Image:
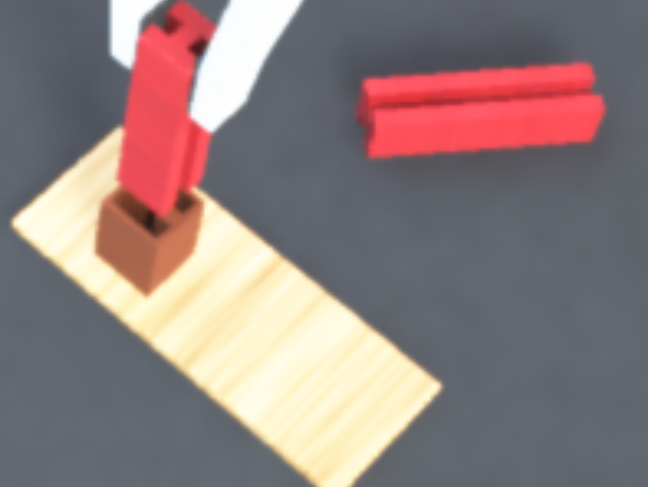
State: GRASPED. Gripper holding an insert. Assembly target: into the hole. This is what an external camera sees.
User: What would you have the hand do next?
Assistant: It's lined up and straight, so guide it straight in.
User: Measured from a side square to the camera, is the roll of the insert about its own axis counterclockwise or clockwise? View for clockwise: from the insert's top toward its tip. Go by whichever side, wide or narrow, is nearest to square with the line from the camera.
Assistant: Clockwise
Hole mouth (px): [153, 201]
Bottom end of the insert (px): [157, 180]
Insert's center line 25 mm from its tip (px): [170, 113]
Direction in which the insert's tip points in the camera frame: [-0.01, 0.64, 0.77]
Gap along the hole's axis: 8.1 mm
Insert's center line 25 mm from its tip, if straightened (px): [170, 113]
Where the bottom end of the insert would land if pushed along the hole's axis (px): [154, 201]
